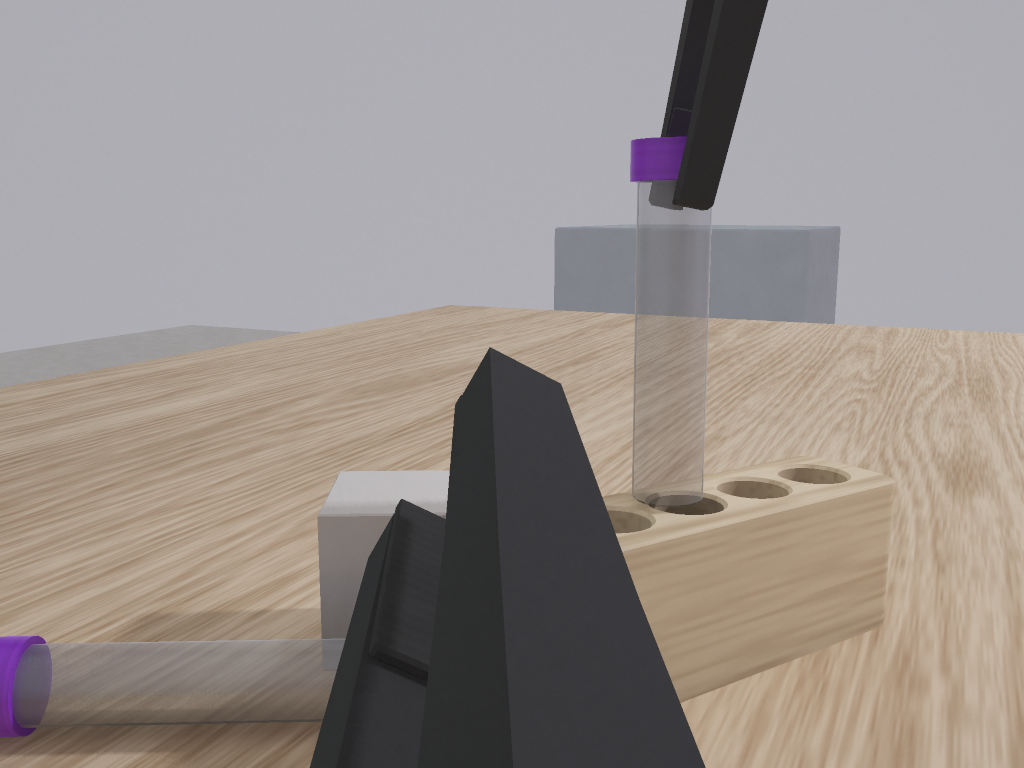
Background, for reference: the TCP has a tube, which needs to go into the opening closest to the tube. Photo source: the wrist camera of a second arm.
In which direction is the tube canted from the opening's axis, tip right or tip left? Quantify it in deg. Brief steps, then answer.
Tip at (667, 498)
50 mm back along its center line: (671, 333)
If it were straight, that would be at (672, 333)
The difference has a component of 1.3 px left
At about 3.47 px/mm, that's 1.3 / 3.47 = 0.4 mm
Its rear end leans asin(0.4 / 50) = 0° that way
So: 0°

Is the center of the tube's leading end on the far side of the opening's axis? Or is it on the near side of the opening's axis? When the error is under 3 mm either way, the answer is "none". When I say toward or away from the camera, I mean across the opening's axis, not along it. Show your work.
Tip at (667, 498), opening at (686, 502)
Gap along the axis ≈ 1.3 mm
Pushed straight in, it lands at (666, 502)
Its miss has a component of 1.2 px to the near side
Scale that way ≈ 0.99 px/mm
Offset = 1.2 / 0.99 = 1.2 mm
So: none

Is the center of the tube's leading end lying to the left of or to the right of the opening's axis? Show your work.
Tip at (667, 498), opening at (686, 502)
Gap along the axis ≈ 1.3 mm
Pushed straight in, it lands at (666, 502)
Its miss has a component of 19.3 px left
Scale that way ≈ 3.37 px/mm
Offset = 19.3 / 3.37 = 5.7 mm
So: Left
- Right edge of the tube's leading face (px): (699, 499)
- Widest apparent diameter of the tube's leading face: 64 px
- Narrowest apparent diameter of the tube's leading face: 18 px
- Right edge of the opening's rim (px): (724, 504)
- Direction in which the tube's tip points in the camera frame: [0.00, 0.98, 0.17]
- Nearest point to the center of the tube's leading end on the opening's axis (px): (686, 498)
